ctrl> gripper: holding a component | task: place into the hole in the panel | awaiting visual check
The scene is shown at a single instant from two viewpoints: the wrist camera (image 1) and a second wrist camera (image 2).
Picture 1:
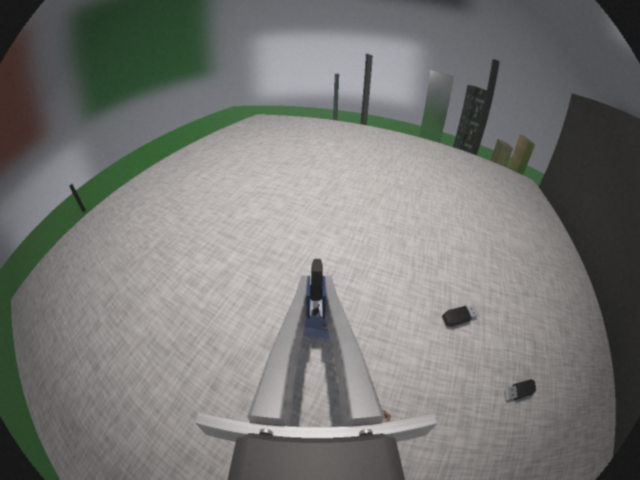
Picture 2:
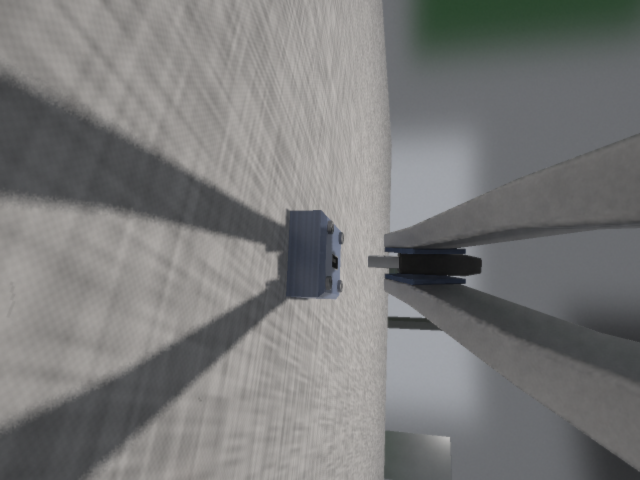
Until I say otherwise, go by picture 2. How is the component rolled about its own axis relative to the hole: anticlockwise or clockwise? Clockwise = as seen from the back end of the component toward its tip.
anticlockwise
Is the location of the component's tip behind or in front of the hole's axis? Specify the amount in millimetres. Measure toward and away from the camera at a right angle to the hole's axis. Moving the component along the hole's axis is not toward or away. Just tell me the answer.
0.2 mm in front
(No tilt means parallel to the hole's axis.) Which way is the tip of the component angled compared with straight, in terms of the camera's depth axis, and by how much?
Toward the camera, 5.4°
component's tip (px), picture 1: (315, 301)
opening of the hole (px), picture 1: (316, 309)
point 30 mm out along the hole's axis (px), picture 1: (316, 290)
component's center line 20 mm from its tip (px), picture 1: (316, 285)
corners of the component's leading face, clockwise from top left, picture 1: (312, 295), (318, 295), (318, 307), (312, 307)
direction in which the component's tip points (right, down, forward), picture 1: [-0.05, 0.78, 0.62]
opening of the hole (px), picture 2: (335, 262)
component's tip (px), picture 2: (368, 260)
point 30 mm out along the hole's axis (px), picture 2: (410, 263)
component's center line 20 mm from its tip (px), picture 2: (419, 262)
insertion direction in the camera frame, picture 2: [-0.97, 0.00, 0.23]
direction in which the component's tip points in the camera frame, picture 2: [-0.99, -0.03, 0.13]
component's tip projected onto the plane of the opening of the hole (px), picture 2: (334, 260)
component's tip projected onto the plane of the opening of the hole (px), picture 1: (315, 309)
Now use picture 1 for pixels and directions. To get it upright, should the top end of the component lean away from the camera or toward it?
toward
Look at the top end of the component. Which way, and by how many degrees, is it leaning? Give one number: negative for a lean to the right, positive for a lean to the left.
-1.9°
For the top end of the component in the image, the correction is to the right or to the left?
left
